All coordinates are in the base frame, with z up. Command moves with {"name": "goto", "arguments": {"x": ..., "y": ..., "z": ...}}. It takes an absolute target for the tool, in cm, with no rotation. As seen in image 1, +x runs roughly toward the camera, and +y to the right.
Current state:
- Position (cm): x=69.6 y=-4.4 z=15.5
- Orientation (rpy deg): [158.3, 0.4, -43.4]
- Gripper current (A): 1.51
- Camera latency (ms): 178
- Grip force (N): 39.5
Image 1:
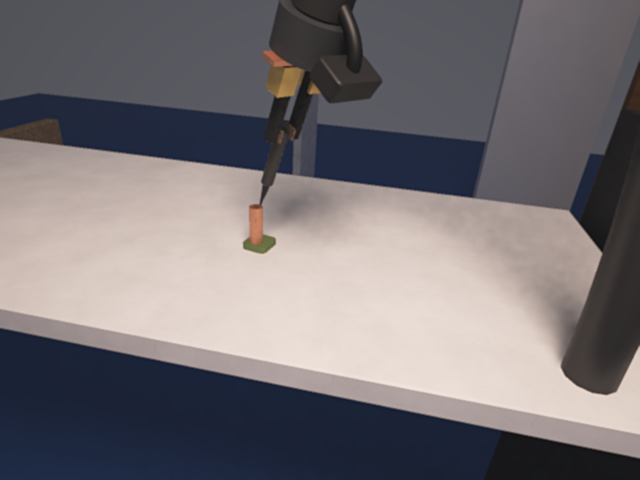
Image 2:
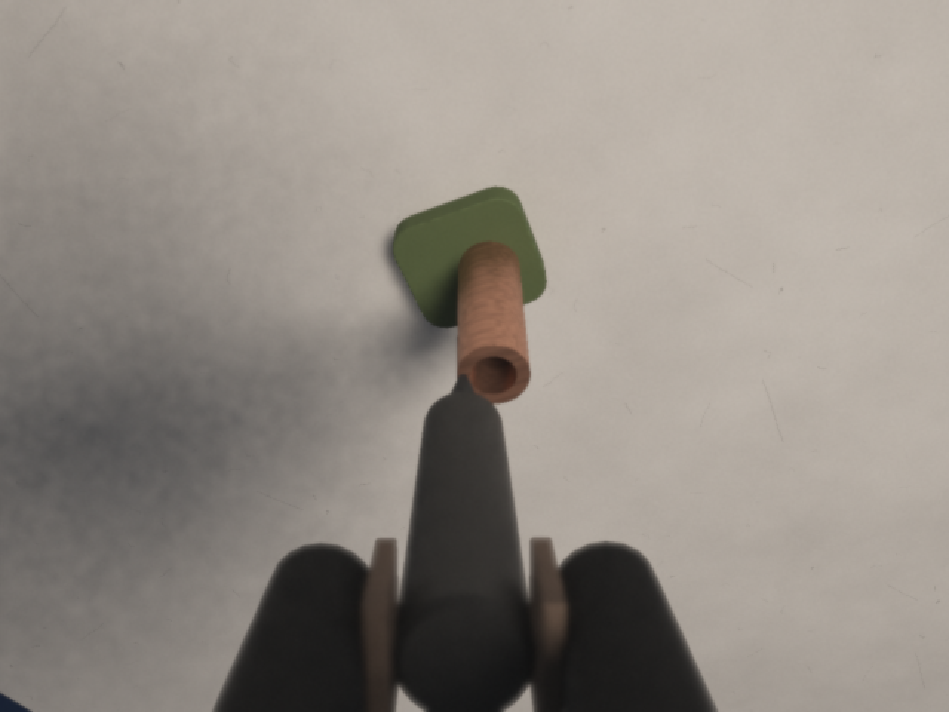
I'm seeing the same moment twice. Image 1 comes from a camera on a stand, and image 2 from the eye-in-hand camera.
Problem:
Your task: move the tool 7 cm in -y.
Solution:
{"name": "goto", "arguments": {"x": 69.6, "y": -11.4, "z": 15.5}}

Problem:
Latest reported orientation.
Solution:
[158.3, 0.4, -43.4]
